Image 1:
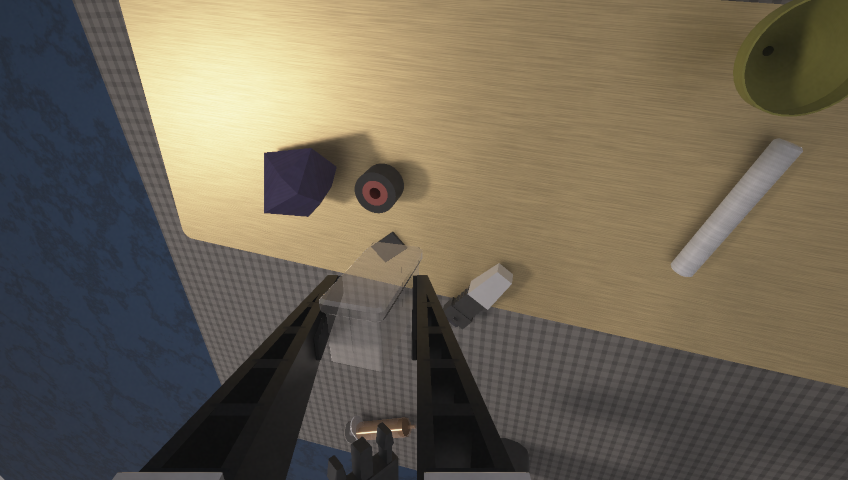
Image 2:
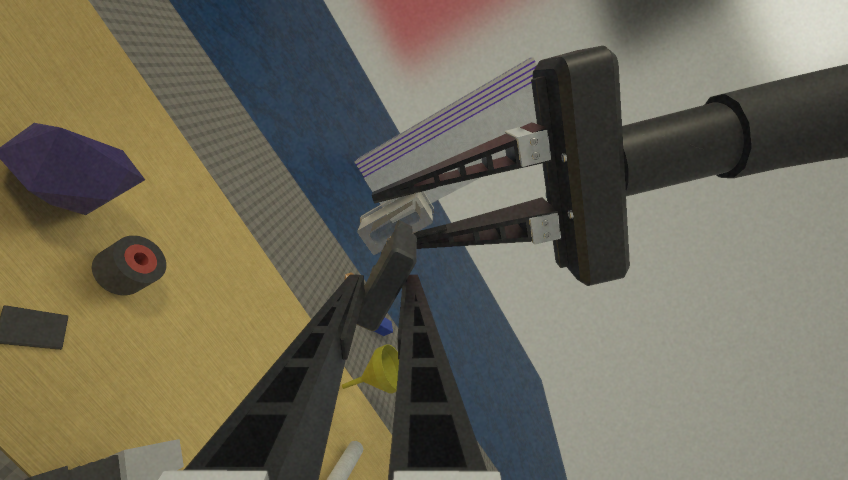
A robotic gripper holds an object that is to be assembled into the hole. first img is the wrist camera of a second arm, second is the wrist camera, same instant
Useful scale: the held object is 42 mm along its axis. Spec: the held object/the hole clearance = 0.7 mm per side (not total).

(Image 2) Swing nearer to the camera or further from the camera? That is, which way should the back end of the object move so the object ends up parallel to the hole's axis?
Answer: Further

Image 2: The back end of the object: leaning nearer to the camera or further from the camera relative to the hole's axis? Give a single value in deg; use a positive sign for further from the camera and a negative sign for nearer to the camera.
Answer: -2

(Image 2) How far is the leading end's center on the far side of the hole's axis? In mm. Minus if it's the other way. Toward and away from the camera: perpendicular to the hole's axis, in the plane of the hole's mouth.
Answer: -11.6

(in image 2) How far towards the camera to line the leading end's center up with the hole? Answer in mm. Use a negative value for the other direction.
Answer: -11.6

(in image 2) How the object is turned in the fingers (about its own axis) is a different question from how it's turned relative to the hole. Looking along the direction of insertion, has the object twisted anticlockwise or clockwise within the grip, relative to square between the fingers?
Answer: clockwise

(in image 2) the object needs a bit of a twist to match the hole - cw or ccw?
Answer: cw
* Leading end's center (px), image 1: [361, 444]
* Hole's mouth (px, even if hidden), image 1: [379, 327]
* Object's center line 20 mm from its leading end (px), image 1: [363, 476]
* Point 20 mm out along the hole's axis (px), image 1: [382, 368]
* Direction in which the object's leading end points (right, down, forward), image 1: [0.02, -0.91, -0.40]
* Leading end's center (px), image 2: [391, 248]
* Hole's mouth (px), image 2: [394, 226]
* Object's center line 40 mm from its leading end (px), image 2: [384, 290]
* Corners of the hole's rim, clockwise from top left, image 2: [368, 234], [414, 208], [421, 219], [375, 244]
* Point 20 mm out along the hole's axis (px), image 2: [392, 239]
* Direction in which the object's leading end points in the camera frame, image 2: [0.00, -0.36, 0.93]
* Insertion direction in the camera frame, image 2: [0.01, -0.39, 0.92]
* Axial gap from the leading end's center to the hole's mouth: 57.3 mm
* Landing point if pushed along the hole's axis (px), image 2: [398, 209]
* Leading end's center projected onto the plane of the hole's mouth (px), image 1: [350, 336]
